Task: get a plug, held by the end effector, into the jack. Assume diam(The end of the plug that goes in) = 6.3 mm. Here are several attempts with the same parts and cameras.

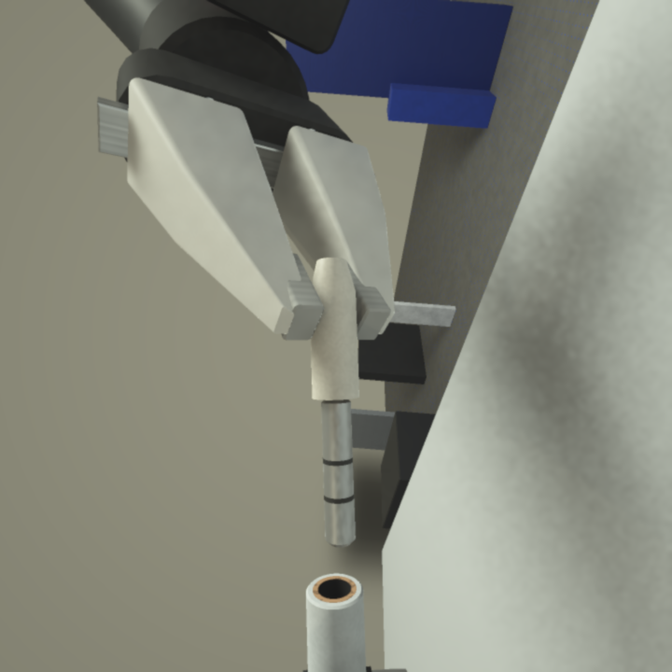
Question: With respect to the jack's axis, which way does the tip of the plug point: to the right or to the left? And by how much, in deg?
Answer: 0°
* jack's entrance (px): (334, 588)
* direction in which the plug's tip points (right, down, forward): [0.03, 1.00, -0.07]

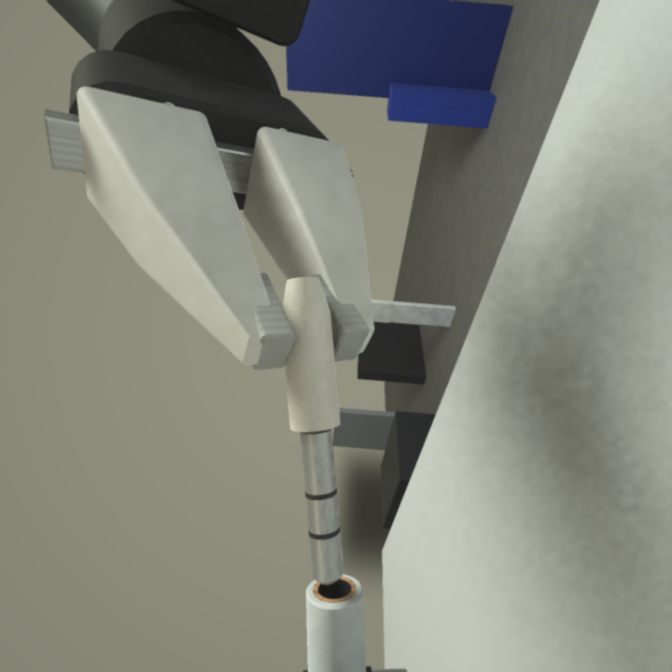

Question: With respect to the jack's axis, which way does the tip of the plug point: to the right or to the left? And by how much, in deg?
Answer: 3° right
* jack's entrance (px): (334, 588)
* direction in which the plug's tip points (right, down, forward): [0.09, 1.00, -0.03]

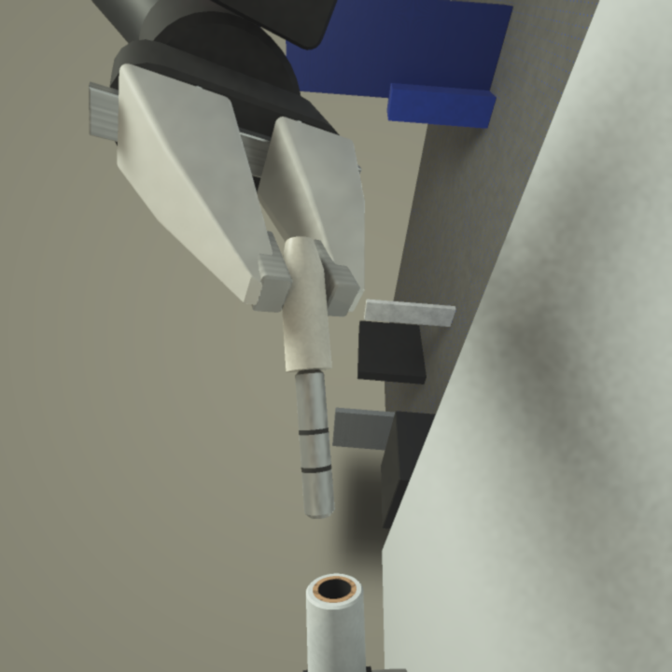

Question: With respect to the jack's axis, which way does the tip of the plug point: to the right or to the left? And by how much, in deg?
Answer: 3° right
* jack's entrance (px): (334, 588)
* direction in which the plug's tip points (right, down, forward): [0.09, 0.98, -0.16]

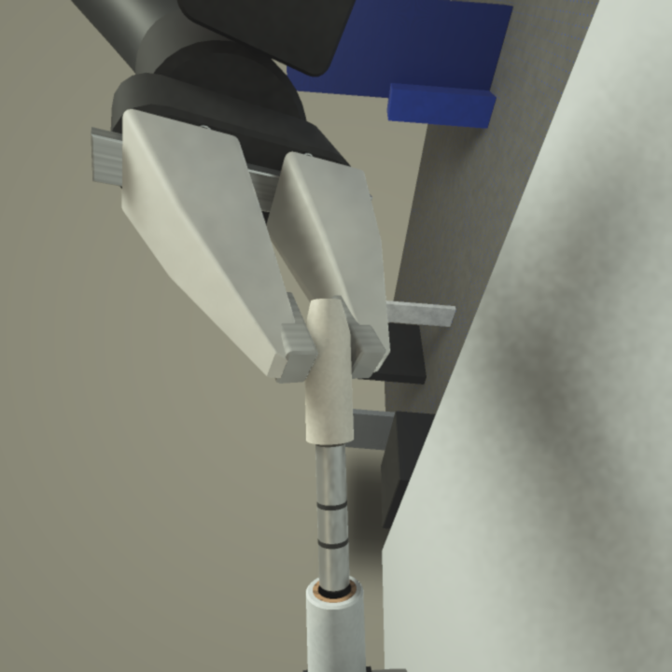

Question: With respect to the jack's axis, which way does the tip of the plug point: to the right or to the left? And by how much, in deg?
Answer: 0°
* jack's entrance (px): (334, 588)
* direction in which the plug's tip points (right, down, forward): [0.03, 1.00, -0.07]

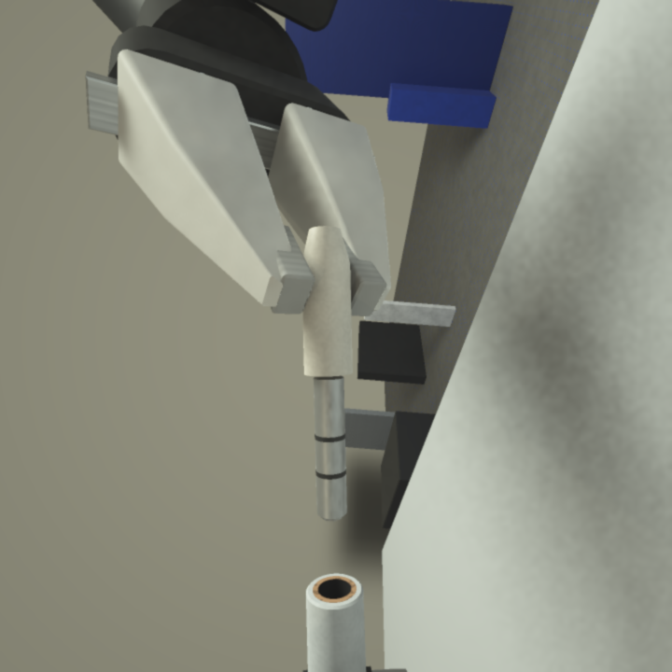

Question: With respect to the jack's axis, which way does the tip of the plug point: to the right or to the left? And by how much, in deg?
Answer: 0°
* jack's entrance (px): (334, 588)
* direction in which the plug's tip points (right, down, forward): [0.02, 1.00, 0.02]

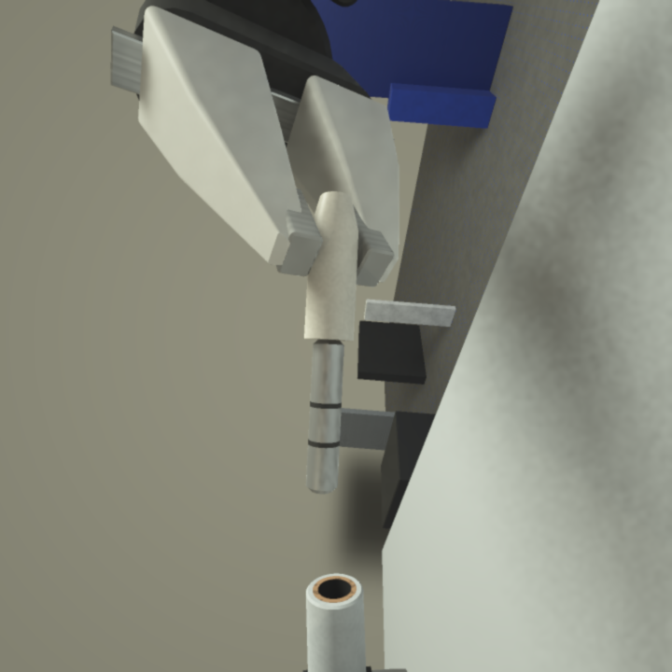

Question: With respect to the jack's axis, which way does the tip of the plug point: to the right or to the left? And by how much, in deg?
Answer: 5° left
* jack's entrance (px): (334, 588)
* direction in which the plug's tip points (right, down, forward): [-0.05, 1.00, -0.06]

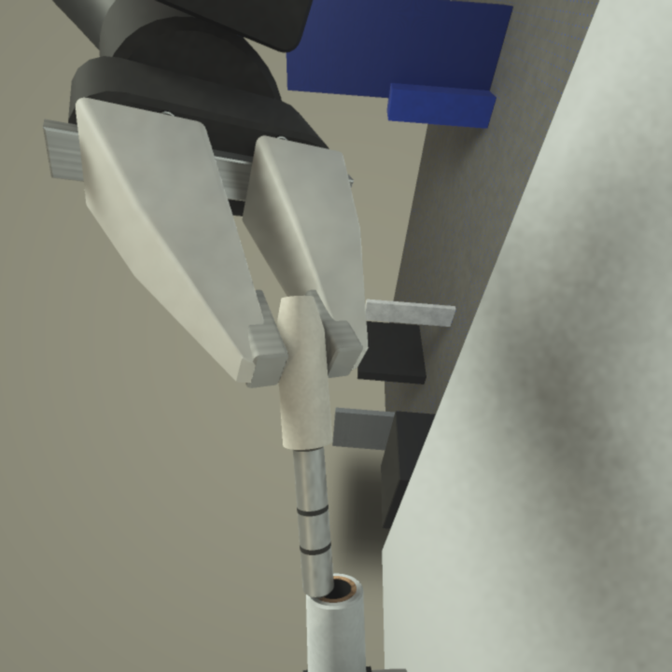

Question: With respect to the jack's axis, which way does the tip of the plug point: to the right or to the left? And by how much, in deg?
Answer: 3° right
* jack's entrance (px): (334, 588)
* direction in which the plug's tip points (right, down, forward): [0.07, 1.00, -0.02]
